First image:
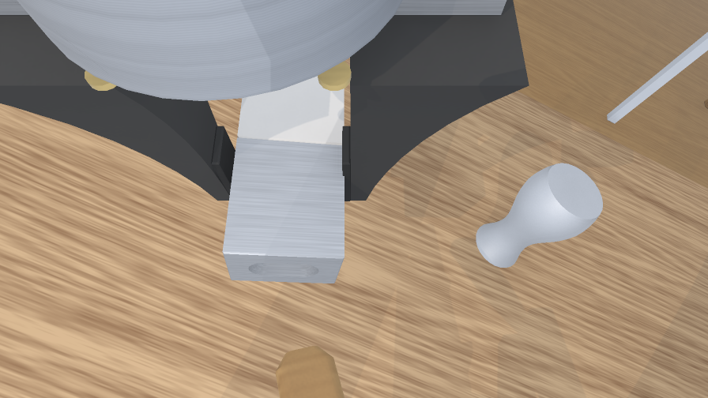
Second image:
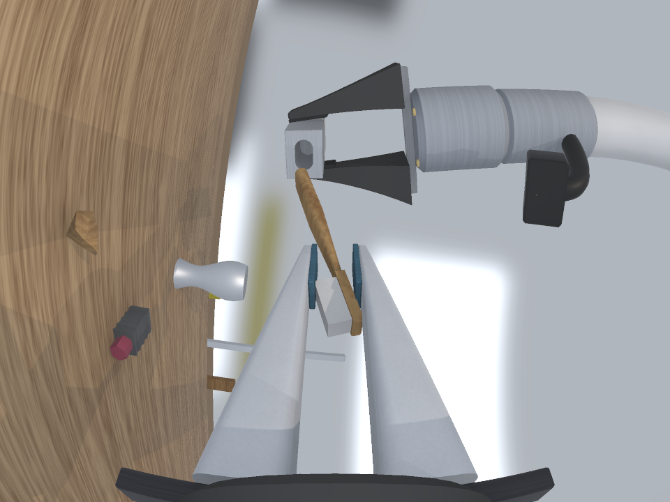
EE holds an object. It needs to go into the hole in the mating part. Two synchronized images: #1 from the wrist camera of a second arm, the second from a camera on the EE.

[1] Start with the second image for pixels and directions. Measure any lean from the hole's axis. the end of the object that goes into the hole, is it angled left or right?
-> left

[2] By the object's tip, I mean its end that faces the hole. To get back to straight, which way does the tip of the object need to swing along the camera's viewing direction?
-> Away from the camera

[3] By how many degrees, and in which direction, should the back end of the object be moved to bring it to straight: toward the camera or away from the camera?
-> 8.8°, toward the camera

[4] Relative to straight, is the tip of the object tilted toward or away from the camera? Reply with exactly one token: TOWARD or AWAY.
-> TOWARD

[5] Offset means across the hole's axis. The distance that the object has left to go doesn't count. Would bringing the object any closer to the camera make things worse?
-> No

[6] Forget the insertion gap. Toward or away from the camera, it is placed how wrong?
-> Too far away from the camera
